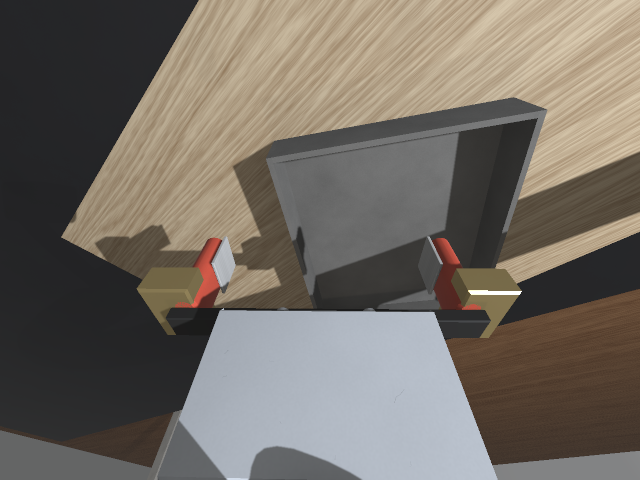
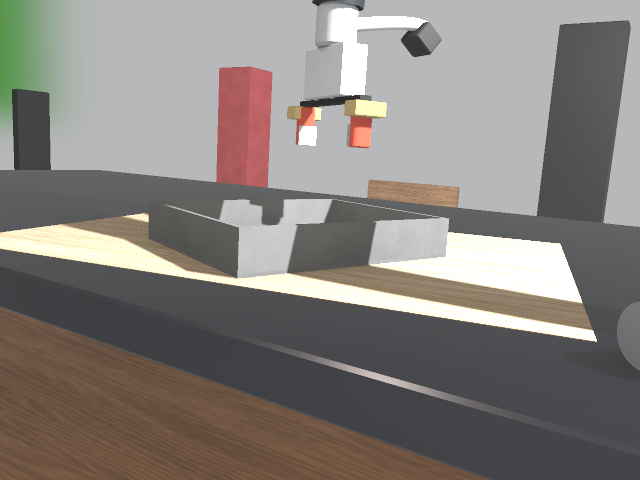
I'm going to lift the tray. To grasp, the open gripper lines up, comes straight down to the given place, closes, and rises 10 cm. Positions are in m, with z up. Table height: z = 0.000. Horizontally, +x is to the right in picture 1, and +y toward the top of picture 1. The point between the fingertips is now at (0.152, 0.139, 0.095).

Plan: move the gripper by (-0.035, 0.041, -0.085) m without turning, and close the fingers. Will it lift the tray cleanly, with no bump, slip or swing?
No.

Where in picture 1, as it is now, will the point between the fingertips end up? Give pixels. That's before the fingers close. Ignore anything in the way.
(277, 130)

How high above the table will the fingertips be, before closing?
0.010 m

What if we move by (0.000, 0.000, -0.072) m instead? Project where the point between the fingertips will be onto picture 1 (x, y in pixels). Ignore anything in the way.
(326, 190)

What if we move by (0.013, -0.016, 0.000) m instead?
(346, 271)

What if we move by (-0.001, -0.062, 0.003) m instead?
(323, 320)

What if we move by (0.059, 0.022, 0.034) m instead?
(471, 269)

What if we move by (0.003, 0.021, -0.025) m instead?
(331, 196)

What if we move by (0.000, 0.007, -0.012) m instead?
(326, 229)

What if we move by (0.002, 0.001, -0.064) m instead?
(328, 193)

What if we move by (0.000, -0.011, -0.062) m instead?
(326, 208)
